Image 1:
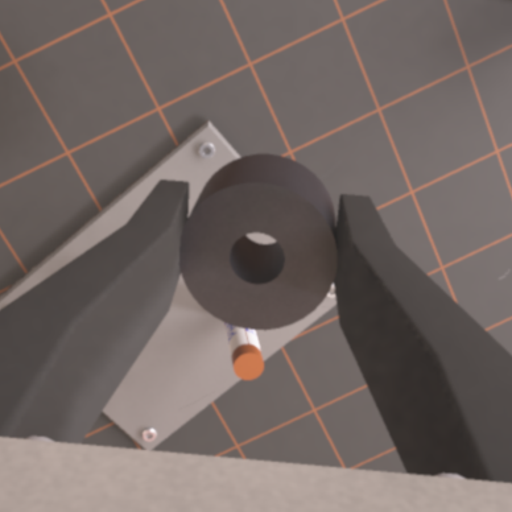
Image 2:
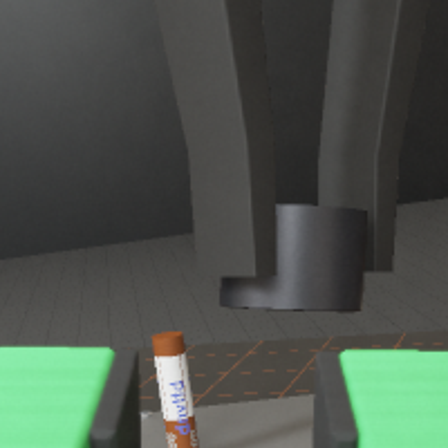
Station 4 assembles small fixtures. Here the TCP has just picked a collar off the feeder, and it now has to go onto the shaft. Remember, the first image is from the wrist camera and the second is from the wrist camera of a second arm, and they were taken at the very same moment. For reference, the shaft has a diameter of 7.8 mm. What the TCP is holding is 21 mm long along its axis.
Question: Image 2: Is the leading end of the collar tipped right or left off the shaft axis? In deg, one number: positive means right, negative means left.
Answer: -9.2
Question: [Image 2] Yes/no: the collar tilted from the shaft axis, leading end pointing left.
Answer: Yes
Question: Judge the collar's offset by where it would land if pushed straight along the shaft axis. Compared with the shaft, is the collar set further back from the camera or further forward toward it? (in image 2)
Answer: Further forward
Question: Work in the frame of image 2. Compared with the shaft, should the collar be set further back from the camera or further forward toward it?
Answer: Further back
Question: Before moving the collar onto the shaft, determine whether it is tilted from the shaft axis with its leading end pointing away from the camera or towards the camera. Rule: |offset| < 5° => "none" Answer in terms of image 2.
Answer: Towards
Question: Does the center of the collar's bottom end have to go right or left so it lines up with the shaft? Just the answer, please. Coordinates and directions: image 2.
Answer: Left
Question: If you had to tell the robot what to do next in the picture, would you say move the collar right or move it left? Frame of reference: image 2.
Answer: I'd say move it left.
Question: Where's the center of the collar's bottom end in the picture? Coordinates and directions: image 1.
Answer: [264, 221]
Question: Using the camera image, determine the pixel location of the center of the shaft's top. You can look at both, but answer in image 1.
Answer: [248, 366]
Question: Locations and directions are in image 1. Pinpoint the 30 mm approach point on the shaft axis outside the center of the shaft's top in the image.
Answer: [267, 442]
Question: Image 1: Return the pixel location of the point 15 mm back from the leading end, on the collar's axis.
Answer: [259, 246]
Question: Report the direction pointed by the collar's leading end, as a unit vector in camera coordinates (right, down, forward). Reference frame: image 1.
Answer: [0.10, -0.31, 0.94]
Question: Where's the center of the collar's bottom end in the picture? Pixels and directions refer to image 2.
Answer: [290, 308]
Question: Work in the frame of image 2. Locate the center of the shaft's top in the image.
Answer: [167, 335]
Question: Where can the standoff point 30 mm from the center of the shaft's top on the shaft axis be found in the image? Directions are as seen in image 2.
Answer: [149, 211]
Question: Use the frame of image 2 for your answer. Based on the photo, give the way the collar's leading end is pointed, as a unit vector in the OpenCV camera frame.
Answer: [-0.03, 0.99, 0.17]
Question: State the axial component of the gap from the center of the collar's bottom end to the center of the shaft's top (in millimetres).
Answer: 8.5 mm
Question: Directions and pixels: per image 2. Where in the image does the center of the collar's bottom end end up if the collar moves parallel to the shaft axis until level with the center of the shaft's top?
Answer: [294, 346]
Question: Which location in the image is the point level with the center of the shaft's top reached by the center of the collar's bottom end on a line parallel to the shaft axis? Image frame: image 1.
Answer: [259, 208]
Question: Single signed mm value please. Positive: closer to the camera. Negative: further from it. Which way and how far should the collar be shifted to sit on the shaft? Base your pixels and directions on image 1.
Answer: -40.0
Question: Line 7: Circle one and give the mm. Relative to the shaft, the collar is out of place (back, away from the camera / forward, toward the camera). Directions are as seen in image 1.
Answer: Forward, toward the camera, 40.0 mm
